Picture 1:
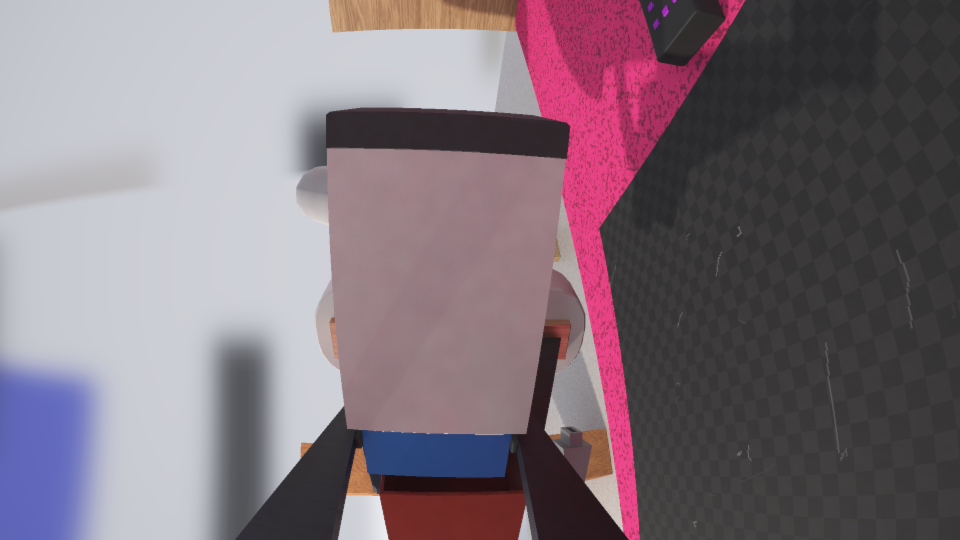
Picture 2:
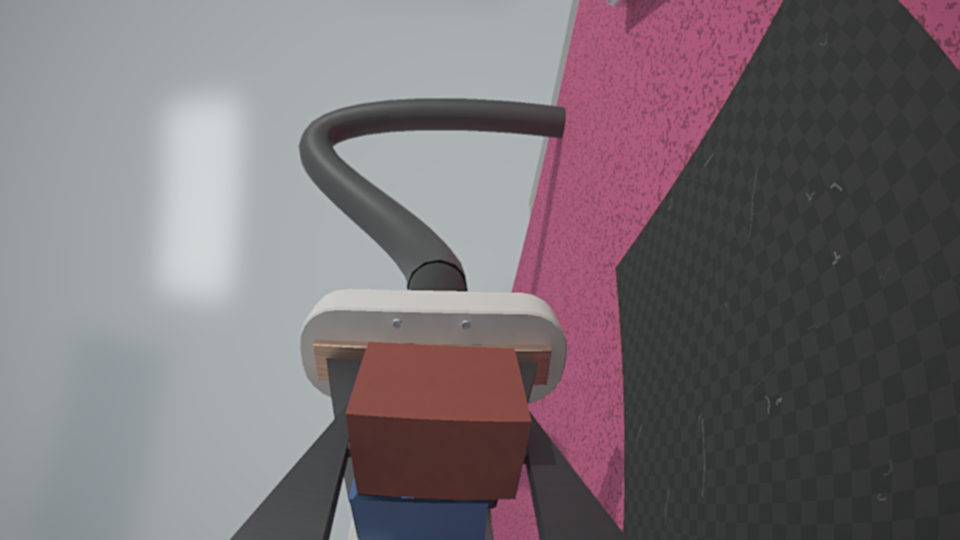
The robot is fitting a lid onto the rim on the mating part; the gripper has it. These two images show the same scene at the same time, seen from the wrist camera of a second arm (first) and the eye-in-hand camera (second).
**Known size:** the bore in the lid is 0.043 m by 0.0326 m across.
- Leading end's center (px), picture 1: (452, 453)
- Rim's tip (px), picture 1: (436, 441)
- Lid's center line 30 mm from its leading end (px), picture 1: (452, 503)
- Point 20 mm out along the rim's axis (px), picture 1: (435, 481)
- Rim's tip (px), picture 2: (420, 468)
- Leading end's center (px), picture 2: (437, 456)
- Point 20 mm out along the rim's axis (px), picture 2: (418, 419)
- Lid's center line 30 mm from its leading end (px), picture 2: (439, 380)
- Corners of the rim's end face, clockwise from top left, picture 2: (364, 435), (481, 438), (488, 503), (348, 498)
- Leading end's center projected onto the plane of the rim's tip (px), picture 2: (437, 467)
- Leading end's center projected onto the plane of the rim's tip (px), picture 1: (453, 443)

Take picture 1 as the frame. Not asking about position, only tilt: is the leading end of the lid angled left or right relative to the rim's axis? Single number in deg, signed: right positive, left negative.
-1.6

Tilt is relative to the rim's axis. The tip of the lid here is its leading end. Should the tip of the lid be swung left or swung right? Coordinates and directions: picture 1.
It should be swung right.

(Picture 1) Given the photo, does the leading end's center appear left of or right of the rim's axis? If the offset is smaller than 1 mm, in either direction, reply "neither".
Right

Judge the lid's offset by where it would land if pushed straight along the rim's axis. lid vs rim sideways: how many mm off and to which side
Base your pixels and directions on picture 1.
5.4 mm, right

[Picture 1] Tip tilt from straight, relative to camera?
3.2° toward the camera.

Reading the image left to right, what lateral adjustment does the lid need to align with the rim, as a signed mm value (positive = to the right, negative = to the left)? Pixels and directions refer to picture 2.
-5.4 mm

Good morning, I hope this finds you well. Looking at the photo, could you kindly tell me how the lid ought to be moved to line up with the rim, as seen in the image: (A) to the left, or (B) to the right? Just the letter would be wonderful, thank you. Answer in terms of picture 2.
A
